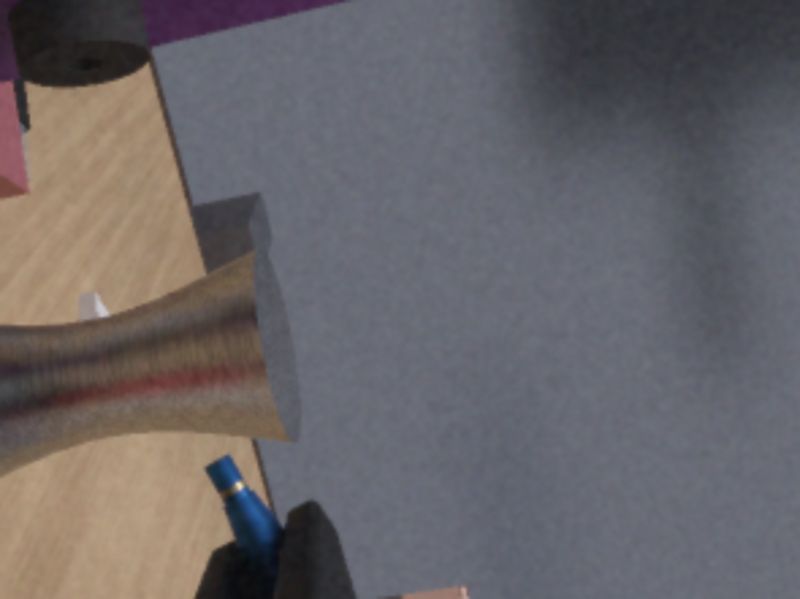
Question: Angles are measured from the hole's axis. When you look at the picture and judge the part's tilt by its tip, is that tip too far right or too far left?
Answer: The tip is too far left.

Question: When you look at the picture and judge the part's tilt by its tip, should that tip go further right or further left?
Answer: The tip should go further right.

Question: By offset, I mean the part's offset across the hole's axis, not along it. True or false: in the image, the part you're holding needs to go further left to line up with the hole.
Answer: True

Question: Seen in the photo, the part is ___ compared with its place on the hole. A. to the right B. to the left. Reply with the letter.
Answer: A

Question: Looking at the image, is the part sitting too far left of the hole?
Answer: No
